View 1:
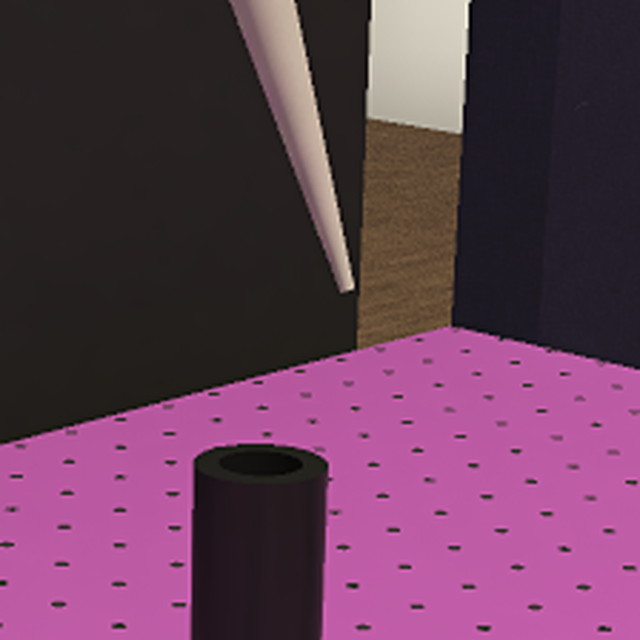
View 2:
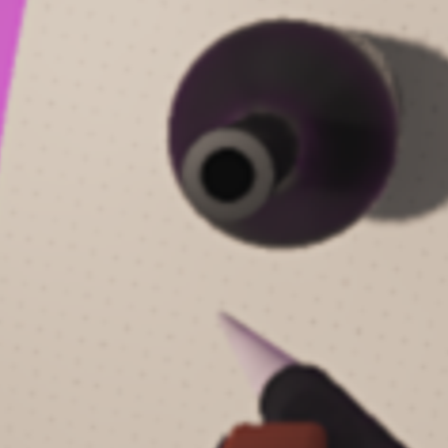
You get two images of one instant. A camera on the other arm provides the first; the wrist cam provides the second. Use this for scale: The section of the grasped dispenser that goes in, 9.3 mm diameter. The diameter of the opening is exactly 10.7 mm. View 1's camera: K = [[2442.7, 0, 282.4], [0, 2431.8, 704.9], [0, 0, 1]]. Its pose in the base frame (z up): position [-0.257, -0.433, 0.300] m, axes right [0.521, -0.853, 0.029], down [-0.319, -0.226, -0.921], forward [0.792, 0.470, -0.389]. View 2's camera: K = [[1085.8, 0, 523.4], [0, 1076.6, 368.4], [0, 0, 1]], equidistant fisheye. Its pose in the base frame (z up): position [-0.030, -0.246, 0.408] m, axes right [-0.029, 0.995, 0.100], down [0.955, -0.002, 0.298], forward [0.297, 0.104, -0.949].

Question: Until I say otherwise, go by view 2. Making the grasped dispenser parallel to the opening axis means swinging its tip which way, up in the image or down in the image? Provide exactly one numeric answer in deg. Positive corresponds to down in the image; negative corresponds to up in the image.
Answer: 1
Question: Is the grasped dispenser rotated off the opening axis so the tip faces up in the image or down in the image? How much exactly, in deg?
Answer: 1° up
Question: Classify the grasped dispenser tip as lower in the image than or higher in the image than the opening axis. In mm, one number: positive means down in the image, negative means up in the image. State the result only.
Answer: 22.4
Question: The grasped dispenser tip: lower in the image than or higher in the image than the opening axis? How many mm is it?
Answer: 22.4 mm lower
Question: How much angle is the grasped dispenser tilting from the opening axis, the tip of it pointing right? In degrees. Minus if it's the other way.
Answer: -22
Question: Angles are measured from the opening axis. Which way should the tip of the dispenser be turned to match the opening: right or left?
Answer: Right
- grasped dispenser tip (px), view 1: (347, 290)
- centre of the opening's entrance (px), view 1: (260, 463)
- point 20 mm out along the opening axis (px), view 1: (264, 307)
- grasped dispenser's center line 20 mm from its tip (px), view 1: (303, 140)
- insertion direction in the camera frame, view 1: [-0.03, 0.92, 0.39]
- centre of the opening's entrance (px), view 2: (227, 175)
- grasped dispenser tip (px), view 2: (221, 315)
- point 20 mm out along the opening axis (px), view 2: (207, 189)
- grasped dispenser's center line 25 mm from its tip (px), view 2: (255, 354)
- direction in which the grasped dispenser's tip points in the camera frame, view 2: [-0.46, -0.28, 0.84]
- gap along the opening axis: 17.8 mm
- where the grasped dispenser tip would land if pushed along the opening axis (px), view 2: (236, 292)
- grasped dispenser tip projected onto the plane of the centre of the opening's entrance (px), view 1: (342, 421)
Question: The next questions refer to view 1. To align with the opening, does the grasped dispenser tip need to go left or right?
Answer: left
